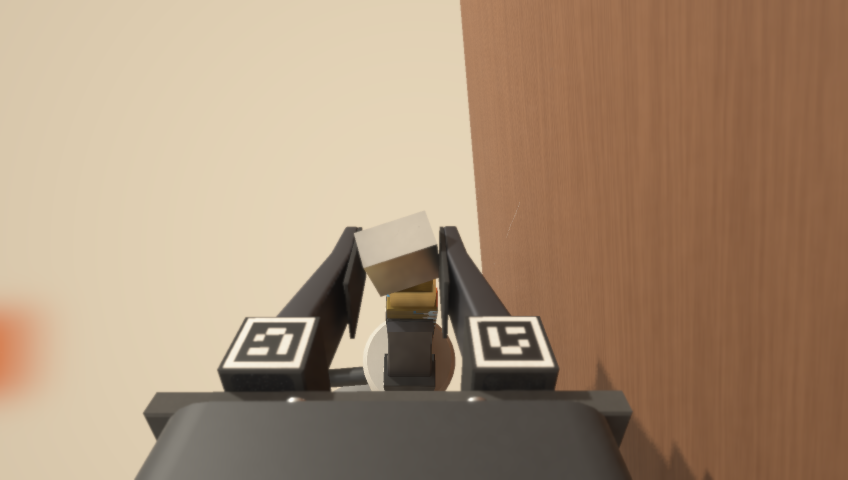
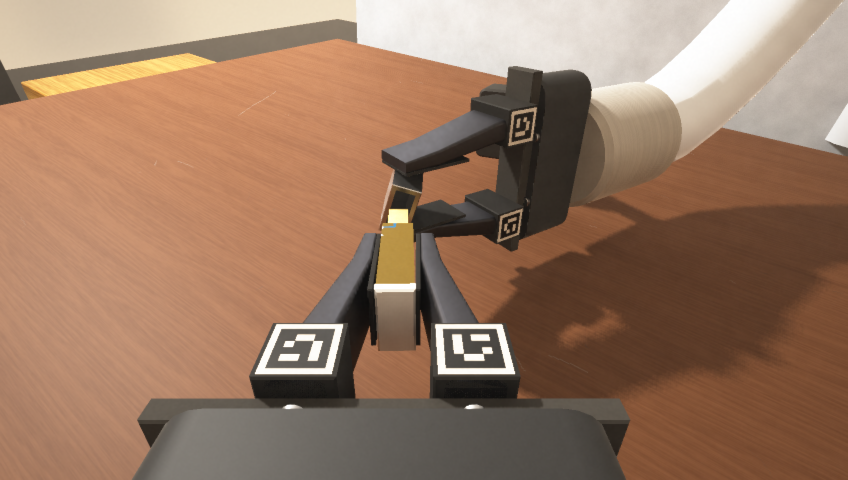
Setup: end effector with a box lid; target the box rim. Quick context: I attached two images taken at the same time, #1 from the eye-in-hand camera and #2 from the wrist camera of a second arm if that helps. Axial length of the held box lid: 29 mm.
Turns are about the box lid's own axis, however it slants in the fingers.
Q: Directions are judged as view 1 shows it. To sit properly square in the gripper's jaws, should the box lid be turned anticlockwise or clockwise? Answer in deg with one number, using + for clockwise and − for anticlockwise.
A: +17

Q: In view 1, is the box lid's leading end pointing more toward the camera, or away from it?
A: Away

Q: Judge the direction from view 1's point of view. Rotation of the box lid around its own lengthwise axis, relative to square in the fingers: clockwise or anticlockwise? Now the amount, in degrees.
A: Anticlockwise, 17 degrees

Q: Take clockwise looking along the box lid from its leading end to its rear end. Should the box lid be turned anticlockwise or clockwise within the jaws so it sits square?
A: Anticlockwise

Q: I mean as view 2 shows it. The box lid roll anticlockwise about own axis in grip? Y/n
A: No
